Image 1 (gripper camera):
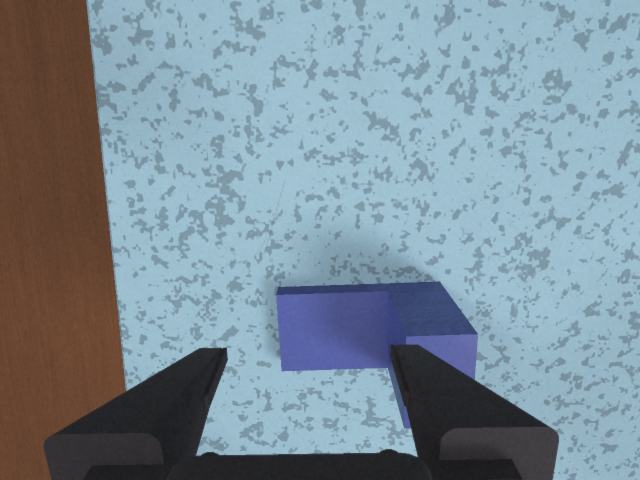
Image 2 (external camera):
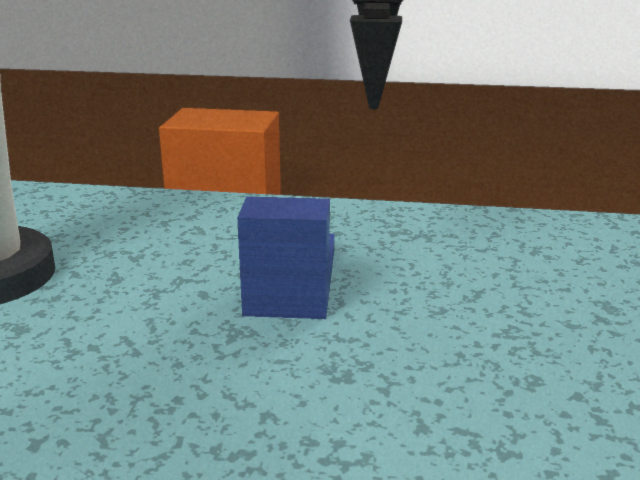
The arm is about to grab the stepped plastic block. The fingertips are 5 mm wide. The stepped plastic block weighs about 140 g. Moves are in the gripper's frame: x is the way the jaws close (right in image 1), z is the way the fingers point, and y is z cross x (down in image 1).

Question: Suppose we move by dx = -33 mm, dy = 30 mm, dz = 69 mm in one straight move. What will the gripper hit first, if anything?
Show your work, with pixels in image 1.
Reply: Path of the gripper's tip: (308, 352) to (249, 333)
Height above the table: 120 mm to 51 mm
Nothing is in the way.
Answer: Nothing
